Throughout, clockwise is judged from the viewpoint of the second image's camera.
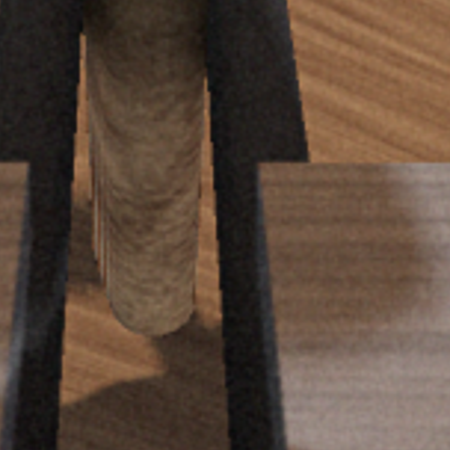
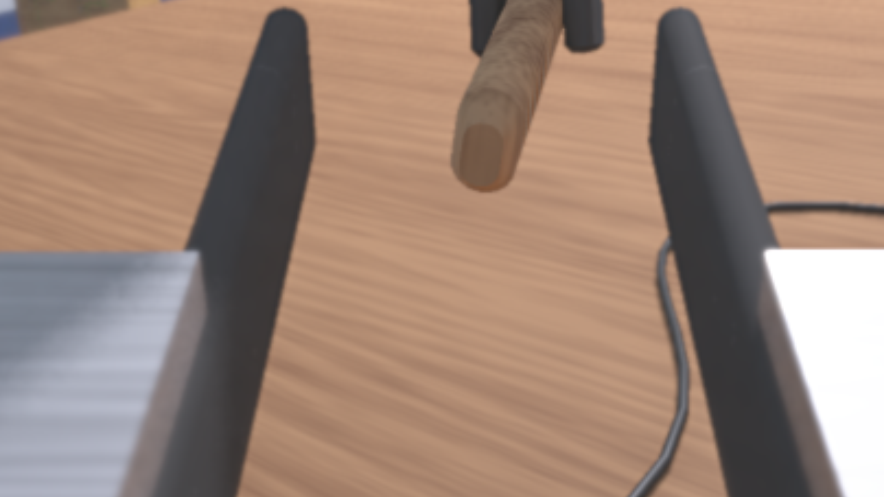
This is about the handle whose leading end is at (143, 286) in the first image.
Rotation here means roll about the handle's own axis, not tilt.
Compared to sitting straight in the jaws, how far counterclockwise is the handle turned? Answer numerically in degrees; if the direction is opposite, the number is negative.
-15
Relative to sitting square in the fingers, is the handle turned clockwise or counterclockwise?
clockwise
